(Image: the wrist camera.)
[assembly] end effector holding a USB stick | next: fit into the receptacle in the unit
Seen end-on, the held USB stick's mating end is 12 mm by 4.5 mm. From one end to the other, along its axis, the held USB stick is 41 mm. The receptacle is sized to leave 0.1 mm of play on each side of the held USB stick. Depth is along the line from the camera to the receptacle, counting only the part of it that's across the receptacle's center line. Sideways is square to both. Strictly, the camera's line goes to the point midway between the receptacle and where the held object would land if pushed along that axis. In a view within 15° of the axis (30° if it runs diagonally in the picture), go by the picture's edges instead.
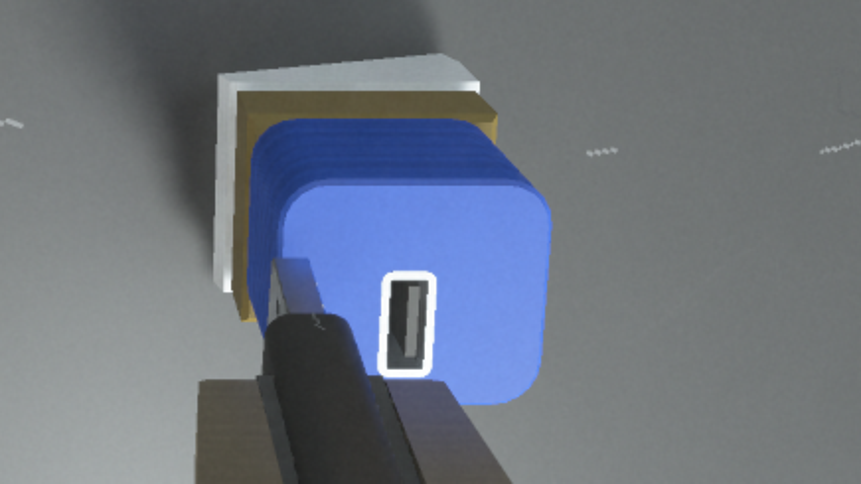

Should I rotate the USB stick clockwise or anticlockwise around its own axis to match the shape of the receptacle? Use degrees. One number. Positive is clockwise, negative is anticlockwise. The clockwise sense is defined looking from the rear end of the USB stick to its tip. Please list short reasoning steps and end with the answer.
Across its tip, its midline runs from [268, 298] to [305, 298]
Matched to the receptacle, that would run from [268, 298] to [305, 298]
So it's rolled about 0°
Final answer: 0
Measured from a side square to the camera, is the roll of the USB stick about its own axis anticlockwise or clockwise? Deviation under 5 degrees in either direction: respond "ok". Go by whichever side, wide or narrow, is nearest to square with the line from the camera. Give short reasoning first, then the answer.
Across its tip, its midline runs from [268, 298] to [305, 298]
Square to the camera, that would run from [269, 302] to [305, 293]
So it's rolled about 17° clockwise
Final answer: Clockwise
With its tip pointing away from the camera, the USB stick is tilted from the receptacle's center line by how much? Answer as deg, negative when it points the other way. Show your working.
Tip at [287, 298]
30 mm back along its center line: [336, 474]
If it were straight, that would be at [339, 432]
The difference has a component of 39.3 px further from the camera
At about 8.86 px/mm, that's 39.3 / 8.86 = 4.4 mm
Its rear end leans asin(4.4 / 30) = 8° that way, so its tip points nearer to the camera
Final answer: -8
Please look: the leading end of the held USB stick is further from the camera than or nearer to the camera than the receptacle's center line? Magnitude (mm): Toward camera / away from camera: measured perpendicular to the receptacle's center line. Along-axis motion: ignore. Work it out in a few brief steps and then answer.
Tip at [287, 298], receptacle at [406, 324]
Gap along the axis ≈ 2.7 mm
Pushed straight in, it lands at [283, 288]
Its miss has a component of 82.7 px nearer to the camera
Scale that way ≈ 7.37 px/mm
Offset = 82.7 / 7.37 = 11.2 mm
Final answer: Nearer, 11.2 mm
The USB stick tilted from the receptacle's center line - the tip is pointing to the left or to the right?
Right
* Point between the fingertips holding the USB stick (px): [315, 405]
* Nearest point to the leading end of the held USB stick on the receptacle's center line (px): [412, 335]
